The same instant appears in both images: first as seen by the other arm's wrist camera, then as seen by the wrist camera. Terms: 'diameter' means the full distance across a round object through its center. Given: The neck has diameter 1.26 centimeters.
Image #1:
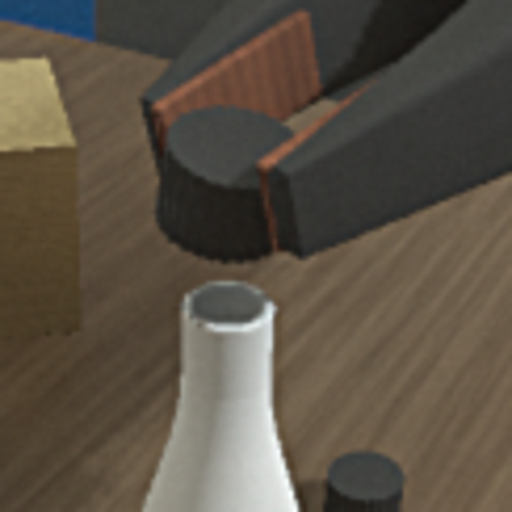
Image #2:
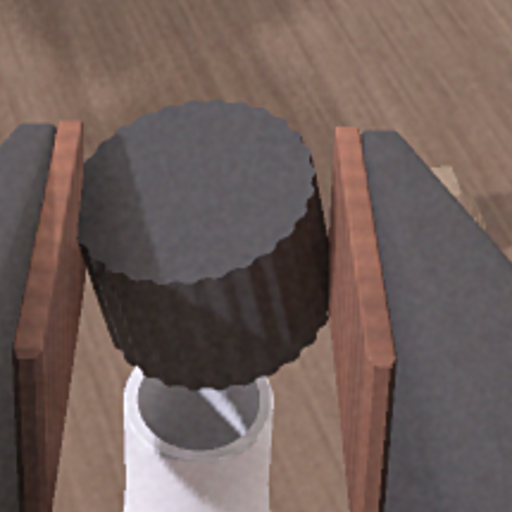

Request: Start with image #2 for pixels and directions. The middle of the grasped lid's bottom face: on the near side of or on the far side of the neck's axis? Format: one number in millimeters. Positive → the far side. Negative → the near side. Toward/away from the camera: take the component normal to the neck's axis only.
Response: 0.3

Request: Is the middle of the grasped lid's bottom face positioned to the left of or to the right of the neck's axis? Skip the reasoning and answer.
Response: Right

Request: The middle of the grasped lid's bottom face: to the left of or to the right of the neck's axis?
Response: Right

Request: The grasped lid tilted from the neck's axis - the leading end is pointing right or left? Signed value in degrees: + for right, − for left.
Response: 11

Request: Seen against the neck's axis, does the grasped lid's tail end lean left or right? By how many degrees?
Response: 11° left

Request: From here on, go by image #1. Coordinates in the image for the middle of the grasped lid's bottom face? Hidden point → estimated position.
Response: [222, 219]

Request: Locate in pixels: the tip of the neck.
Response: [228, 304]

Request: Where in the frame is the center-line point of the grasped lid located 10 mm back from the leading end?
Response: [234, 159]

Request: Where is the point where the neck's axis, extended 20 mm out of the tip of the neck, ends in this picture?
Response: [232, 176]

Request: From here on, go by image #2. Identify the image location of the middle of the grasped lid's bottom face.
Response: [219, 293]

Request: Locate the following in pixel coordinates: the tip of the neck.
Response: [198, 398]

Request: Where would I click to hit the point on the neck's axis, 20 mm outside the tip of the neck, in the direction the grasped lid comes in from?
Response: [201, 234]

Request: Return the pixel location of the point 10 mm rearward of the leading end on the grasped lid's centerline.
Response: [196, 206]

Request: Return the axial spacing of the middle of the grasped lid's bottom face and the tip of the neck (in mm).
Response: 13.0

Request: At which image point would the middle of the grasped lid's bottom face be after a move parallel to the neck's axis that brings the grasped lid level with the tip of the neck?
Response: [216, 395]

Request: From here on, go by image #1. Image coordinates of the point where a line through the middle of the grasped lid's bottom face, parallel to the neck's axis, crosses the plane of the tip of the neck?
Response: [219, 300]

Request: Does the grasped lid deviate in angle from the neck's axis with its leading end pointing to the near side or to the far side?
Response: Far side

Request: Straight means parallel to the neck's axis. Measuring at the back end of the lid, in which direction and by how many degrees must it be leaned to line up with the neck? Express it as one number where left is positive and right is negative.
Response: +8°

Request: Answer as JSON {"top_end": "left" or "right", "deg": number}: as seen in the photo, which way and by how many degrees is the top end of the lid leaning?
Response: {"top_end": "right", "deg": 8}
